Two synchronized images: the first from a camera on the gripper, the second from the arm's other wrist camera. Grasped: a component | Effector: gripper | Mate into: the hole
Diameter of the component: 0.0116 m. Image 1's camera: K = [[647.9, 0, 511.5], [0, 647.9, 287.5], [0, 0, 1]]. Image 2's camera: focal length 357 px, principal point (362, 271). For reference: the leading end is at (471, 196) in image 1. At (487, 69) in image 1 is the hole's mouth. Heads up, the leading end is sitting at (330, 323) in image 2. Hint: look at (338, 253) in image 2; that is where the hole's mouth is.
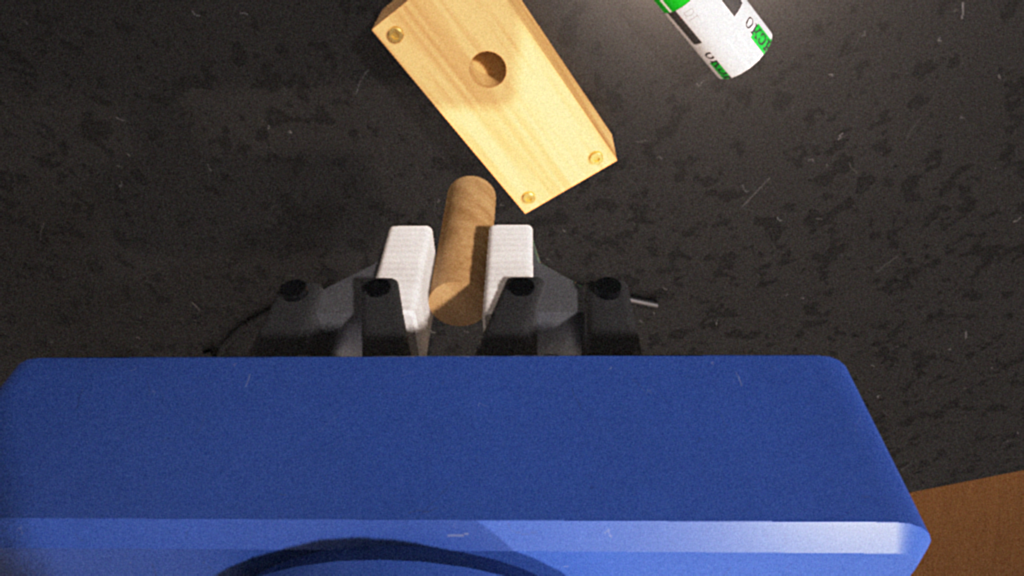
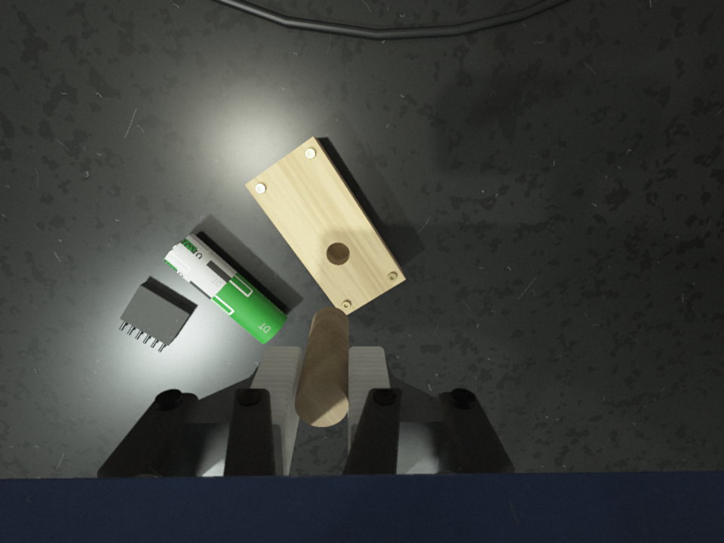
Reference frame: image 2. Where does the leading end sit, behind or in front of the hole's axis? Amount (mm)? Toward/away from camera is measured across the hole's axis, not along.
0.4 mm behind
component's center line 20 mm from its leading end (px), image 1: (465, 247)
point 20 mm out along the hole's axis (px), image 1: (484, 95)
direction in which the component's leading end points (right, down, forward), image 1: [0.02, -0.65, 0.76]
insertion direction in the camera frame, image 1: [0.02, -0.65, 0.76]
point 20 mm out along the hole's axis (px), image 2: (336, 265)
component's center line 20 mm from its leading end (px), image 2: (326, 357)
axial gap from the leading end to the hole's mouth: 78.0 mm
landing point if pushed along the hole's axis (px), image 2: (338, 254)
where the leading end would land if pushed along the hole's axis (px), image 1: (487, 68)
